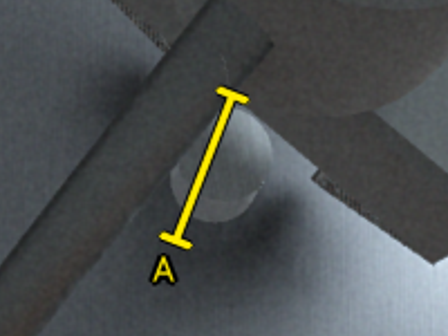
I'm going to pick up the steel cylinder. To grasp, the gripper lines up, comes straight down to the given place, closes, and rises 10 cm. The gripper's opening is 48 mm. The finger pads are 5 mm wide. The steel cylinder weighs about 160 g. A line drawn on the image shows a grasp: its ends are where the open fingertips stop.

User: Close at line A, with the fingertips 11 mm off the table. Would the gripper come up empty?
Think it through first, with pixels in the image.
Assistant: Open fingertips: [175, 240] and [232, 95]
Way in: clear.
The fingers overlap it by 26 mm from their tips.
Width at the pads: 26 mm
Once gripped, the pads press on it about 5° from head-on.
Weight: about 160 g
Center of mass: [219, 167], 4 mm horizontally from the middle of where it's gripped
The pads can hold that.
Answer: No
